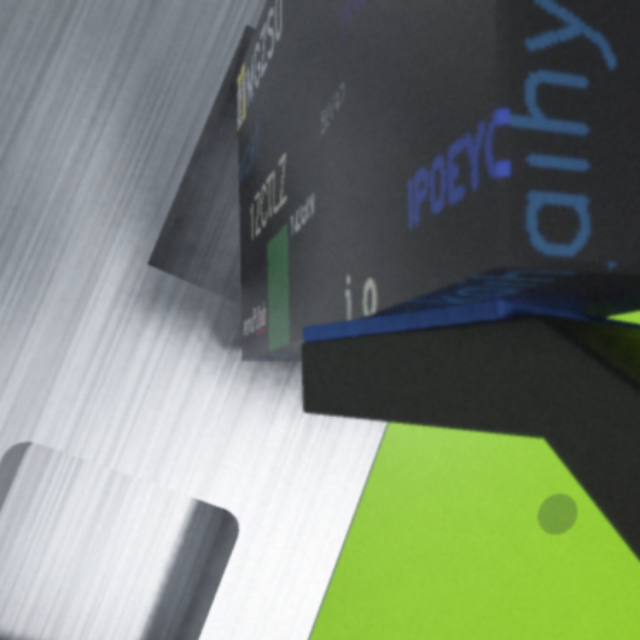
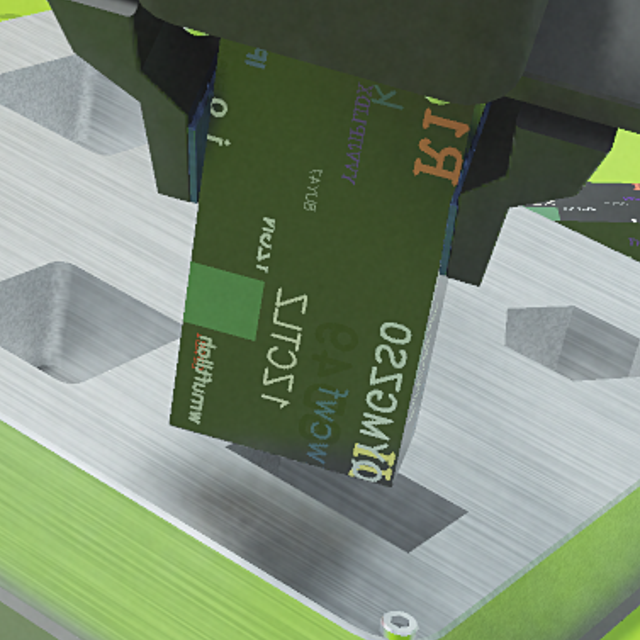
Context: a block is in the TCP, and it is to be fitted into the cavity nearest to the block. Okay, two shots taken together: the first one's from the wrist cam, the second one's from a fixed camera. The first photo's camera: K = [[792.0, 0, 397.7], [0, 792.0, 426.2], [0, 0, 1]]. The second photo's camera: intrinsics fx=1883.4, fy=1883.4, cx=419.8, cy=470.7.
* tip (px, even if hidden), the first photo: [302, 225]
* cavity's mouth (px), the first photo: [257, 171]
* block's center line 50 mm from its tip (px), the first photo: [434, 98]
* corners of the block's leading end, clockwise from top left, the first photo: [239, 82], [358, 97], [362, 359], [244, 358]
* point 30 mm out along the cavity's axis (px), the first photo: [294, 94]
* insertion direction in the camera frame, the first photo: [-0.31, 0.00, 0.95]
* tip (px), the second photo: [293, 430]
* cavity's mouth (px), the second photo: [346, 479]
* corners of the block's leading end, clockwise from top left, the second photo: [202, 377], [411, 435], [389, 487], [171, 426]
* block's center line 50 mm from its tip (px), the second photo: [339, 172]
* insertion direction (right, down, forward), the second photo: [-0.21, 0.82, 0.53]
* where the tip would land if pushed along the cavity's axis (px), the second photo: [284, 476]
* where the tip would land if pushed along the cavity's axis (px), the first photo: [290, 239]
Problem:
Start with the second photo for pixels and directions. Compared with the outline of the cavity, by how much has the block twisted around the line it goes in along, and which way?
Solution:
Anticlockwise, 22°.
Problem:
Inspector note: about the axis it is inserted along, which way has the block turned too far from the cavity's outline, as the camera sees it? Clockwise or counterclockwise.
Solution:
counterclockwise
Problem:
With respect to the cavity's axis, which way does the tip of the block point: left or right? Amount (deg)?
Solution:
right, 1°
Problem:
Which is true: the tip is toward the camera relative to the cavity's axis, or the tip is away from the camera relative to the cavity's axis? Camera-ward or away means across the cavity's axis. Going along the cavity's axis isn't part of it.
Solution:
toward
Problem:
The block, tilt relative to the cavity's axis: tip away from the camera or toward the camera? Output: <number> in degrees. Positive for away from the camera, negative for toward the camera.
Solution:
1
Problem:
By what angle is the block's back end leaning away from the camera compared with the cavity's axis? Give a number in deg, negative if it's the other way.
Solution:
-1
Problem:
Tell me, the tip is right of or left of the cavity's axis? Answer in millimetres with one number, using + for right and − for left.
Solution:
-11.0
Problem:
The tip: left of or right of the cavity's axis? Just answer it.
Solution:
left
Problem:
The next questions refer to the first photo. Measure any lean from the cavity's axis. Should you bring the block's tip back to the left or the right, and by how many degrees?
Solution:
The right, 2°
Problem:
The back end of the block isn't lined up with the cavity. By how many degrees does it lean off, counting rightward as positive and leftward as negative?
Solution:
+2°
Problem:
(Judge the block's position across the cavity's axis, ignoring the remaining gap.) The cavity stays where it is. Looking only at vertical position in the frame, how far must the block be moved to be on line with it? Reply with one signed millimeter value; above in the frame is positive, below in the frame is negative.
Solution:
+10.3 mm
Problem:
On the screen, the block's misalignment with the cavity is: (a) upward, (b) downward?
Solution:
(b) downward
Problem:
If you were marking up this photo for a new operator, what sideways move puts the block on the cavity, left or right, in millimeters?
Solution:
Left, 5.1 mm
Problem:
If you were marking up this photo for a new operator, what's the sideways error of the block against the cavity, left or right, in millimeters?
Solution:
Right, 5.1 mm
